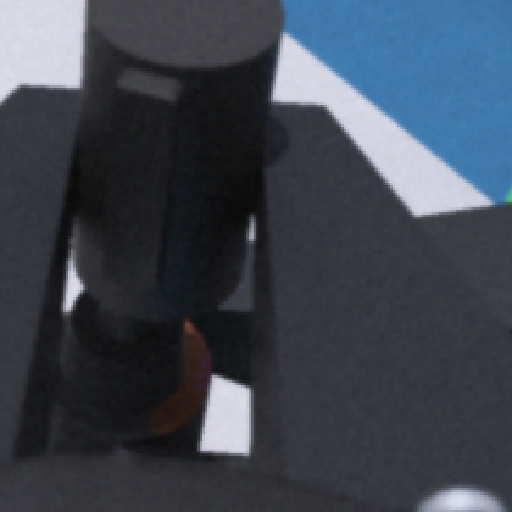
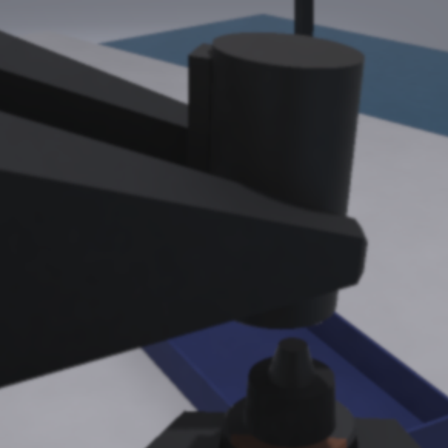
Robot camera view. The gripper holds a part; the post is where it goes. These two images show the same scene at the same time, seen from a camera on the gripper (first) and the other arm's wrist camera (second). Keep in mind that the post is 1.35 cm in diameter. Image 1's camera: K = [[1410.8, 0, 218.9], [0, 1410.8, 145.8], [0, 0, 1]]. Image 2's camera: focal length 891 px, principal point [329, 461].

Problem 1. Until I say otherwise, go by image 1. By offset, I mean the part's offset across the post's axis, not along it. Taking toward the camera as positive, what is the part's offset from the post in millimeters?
3.1 mm
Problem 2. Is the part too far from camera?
No
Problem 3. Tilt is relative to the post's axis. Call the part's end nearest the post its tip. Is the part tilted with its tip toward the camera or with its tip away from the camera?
It's tilted 2.4° with its tip toward the camera.
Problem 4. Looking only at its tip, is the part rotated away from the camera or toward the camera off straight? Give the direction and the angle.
Toward the camera, 2.4°
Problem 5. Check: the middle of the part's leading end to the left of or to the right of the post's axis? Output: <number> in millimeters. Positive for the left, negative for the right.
-2.4
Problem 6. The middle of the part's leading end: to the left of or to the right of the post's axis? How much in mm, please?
Right, 2.4 mm
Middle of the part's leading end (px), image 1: [158, 259]
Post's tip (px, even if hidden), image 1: [131, 286]
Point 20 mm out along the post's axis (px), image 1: [145, 143]
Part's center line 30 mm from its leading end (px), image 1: [185, 6]
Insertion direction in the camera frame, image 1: [-0.11, 0.73, 0.68]
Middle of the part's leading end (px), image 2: [272, 300]
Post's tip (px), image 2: [292, 344]
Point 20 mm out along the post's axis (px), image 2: [298, 201]
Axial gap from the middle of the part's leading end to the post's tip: 7.8 mm
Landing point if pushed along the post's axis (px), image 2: [271, 353]
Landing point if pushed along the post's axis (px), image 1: [152, 311]
